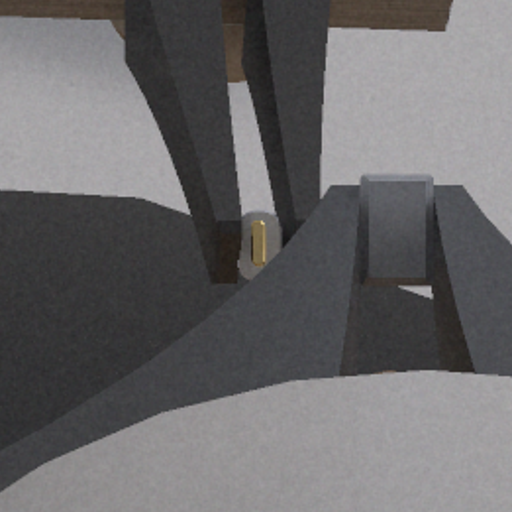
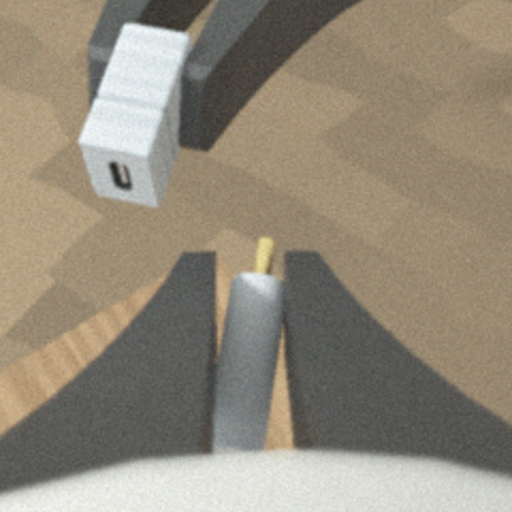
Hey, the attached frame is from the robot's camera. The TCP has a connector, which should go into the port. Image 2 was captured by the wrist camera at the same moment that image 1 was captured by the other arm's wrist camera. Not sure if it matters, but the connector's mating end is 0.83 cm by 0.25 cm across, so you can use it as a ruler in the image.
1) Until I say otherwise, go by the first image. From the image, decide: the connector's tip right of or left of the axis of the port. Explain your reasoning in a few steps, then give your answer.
Tip at (258, 242), port at (395, 236)
Gap along the axis ≈ 6.4 mm
Pushed straight in, it lands at (253, 241)
Its miss has a component of 141.9 px left
Scale that way ≈ 5.68 px/mm
Offset = 141.9 / 5.68 = 25.0 mm
So: left
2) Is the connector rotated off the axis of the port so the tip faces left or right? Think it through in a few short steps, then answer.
Tip at (258, 242)
30 mm back along its center line: (263, 251)
If it were straight, that would be at (276, 248)
The difference has a component of 12.8 px left
At about 4.69 px/mm, that's 12.8 / 4.69 = 2.7 mm
Its rear end leans asin(2.7 / 30) = 5° that way, so its tip points right
So: right
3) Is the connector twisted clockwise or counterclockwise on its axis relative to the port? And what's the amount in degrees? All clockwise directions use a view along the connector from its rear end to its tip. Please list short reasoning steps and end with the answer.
Across its tip, its midline runs from (251, 243) to (265, 242)
Matched to the port, that would run from (251, 242) to (265, 242)
So it's rolled about 2° clockwise
So: 2° clockwise
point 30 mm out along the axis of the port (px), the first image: (393, 243)
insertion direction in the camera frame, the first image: [0.00, -0.18, -0.98]
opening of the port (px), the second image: (120, 176)
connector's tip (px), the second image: (266, 247)
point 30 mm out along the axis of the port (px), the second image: (57, 354)
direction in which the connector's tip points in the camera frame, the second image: [0.16, -0.87, 0.47]
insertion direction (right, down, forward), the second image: [0.25, -0.84, 0.48]
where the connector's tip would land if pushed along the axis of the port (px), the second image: (276, 211)
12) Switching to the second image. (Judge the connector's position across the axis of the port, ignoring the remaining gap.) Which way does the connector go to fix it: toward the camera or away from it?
Away from the camera, 4.5 mm.
